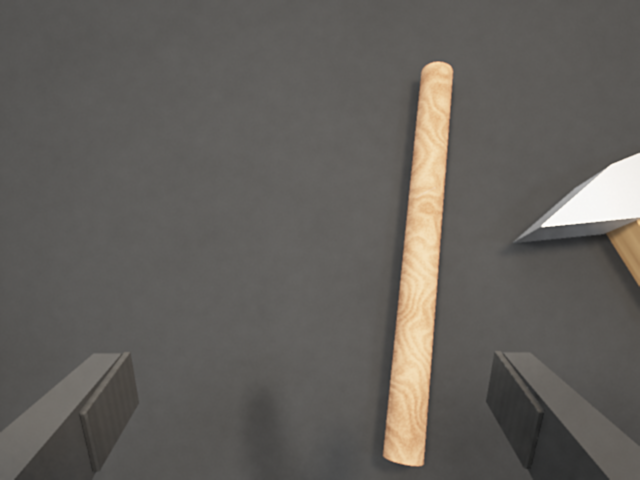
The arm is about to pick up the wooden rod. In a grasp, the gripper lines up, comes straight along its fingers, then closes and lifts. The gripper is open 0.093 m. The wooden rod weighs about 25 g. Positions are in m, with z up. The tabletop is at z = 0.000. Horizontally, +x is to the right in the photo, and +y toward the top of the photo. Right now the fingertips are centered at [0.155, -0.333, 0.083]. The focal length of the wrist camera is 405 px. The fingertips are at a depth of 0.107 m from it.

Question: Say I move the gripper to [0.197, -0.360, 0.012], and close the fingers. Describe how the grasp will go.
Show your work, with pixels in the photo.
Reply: Open fingertips: [302, 438] and [526, 436]
Their height above the table: 0.012 m
Way in: clear.
The fingers overlap it by 0.009 m from their tips.
Width at the pads: 0.015 m
Once gripped, the pads press on it about 10° from head-on.
Weight: about 25 g
Center of mass: [422, 240]
The pads can hold that.
Answer: It's held firmly, and lifts cleanly.

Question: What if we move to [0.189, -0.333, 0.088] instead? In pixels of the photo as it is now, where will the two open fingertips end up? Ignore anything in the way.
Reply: [262, 378] and [629, 377]
